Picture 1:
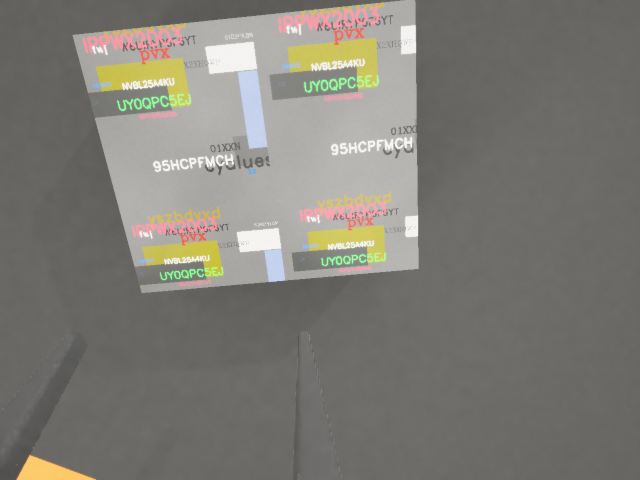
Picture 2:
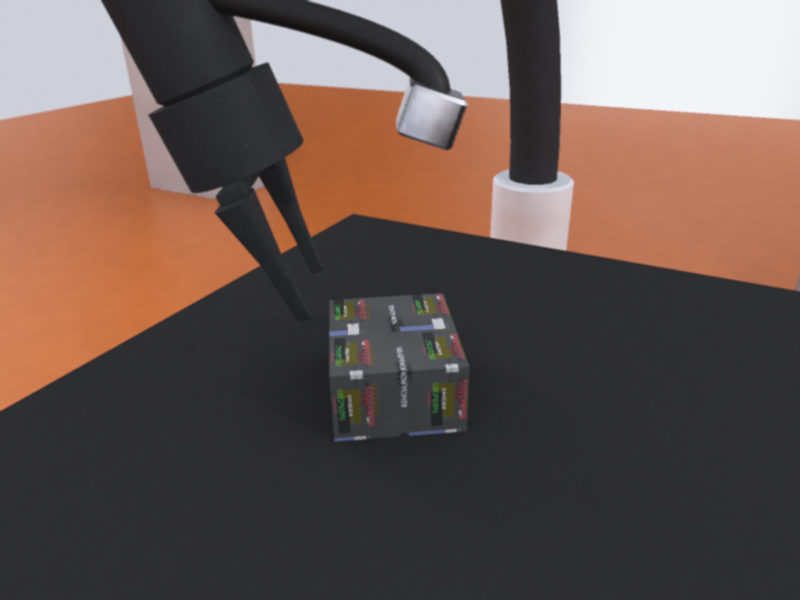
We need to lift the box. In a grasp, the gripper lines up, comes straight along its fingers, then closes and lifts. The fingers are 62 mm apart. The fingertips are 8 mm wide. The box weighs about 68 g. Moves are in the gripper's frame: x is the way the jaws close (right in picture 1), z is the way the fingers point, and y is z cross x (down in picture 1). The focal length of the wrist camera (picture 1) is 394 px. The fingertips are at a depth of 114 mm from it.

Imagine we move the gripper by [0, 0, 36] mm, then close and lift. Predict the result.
A finger hits the box on the way in.

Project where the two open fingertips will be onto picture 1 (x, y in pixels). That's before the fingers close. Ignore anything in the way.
[129, 256] and [302, 255]

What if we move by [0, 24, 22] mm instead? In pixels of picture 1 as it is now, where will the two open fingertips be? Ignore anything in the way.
[134, 330] and [302, 329]

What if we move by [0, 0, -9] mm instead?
[68, 366] and [297, 365]

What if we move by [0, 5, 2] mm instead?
[93, 345] and [299, 344]

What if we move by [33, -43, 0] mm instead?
[161, 218] and [441, 217]
